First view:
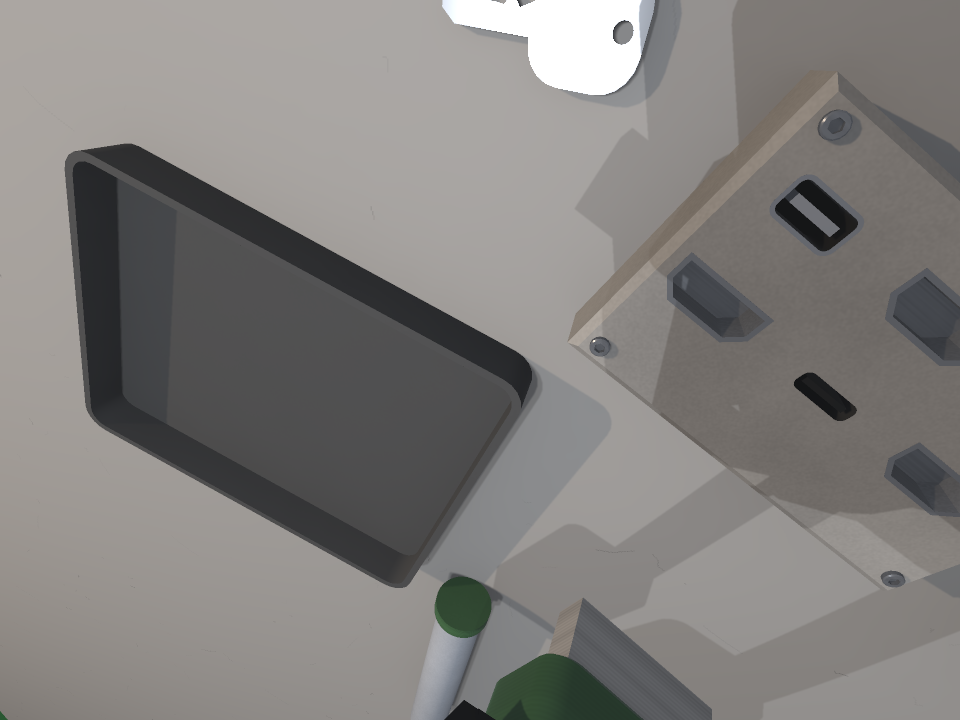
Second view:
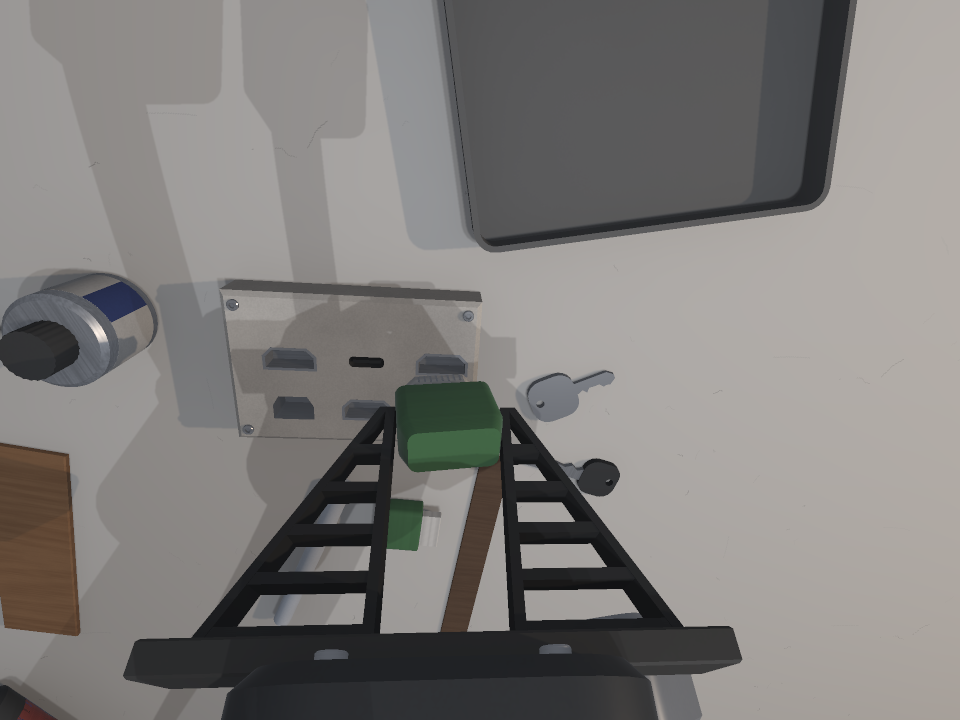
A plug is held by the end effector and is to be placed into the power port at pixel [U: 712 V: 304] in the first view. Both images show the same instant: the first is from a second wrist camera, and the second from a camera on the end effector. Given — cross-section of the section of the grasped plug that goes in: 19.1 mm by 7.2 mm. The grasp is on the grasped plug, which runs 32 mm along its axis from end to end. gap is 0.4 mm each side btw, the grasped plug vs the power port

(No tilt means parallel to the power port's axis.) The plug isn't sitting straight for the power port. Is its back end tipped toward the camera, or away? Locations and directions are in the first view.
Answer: Toward

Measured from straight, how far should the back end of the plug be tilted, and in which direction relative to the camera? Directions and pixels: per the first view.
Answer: 8°, away from the camera

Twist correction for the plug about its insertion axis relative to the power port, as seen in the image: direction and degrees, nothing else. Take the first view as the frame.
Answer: clockwise 2°

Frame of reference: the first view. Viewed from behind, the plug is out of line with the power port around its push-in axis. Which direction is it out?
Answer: Counterclockwise

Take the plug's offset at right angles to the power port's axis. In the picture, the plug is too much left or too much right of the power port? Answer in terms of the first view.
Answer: Too much left

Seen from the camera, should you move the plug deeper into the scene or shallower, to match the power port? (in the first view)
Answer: Shallower

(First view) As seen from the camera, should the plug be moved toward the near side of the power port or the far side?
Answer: near

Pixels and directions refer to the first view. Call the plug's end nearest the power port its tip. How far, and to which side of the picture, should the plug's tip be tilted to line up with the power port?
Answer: 4° to the left

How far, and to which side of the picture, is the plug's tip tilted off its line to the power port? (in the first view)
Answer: 4° to the right

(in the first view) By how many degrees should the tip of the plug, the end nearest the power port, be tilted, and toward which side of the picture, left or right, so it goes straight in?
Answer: 4° to the left
